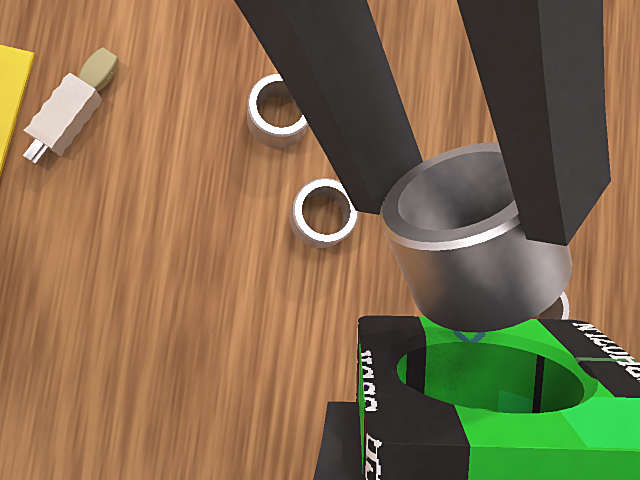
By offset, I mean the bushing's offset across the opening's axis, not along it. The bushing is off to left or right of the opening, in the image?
Left
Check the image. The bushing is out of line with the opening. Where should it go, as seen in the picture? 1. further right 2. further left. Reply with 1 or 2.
1
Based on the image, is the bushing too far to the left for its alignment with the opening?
Yes
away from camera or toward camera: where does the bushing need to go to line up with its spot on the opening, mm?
toward camera, 4 mm
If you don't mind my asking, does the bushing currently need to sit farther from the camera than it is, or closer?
closer
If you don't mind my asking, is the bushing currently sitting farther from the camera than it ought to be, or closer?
farther
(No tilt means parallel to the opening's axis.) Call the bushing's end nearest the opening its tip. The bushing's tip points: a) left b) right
b
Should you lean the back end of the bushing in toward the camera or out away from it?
away
